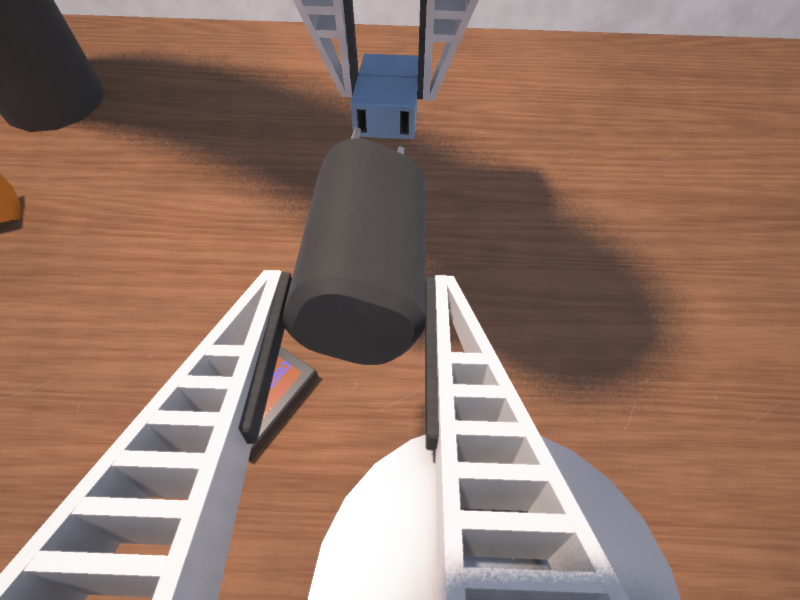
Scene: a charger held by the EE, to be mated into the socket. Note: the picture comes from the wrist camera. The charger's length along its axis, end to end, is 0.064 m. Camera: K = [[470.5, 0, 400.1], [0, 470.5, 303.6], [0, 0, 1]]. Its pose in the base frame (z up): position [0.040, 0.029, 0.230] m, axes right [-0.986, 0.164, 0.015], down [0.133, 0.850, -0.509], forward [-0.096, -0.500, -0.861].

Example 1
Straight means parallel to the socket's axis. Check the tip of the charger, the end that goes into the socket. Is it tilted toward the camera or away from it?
Away from it

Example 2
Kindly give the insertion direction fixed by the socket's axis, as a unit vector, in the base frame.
[-0.23, -0.96, -0.14]

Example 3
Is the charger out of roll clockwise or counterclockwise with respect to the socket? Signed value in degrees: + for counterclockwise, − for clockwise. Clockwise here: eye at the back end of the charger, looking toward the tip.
-24

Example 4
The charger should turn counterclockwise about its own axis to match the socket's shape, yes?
yes

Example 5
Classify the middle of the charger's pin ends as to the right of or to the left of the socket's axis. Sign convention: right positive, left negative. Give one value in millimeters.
-0.8

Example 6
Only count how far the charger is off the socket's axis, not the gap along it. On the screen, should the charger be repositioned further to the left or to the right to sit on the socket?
It should be repositioned further to the right.

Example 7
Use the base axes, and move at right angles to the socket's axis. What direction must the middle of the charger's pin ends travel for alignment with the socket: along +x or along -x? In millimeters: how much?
0.4 mm -x

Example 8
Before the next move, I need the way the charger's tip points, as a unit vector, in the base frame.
[-0.20, -0.96, -0.18]

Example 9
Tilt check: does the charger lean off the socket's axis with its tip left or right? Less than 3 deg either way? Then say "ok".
ok

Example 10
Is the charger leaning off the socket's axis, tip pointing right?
no

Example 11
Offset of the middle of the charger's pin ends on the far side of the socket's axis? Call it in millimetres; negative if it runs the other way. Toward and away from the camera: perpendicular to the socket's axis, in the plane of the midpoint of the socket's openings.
-1.6

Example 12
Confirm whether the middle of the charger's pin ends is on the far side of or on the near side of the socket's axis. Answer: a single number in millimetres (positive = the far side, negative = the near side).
-1.6

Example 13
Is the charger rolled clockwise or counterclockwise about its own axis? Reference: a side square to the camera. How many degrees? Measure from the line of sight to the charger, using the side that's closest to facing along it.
16 deg clockwise

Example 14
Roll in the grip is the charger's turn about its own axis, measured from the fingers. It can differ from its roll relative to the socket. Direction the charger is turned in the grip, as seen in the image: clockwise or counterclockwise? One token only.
clockwise

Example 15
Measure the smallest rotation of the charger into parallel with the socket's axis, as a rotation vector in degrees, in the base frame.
[-2, 1, -2]
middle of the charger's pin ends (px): (375, 146)
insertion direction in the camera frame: [0.07, -0.78, 0.63]
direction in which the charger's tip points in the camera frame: [0.03, -0.76, 0.65]
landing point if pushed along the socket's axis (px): (381, 116)
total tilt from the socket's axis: 3 deg
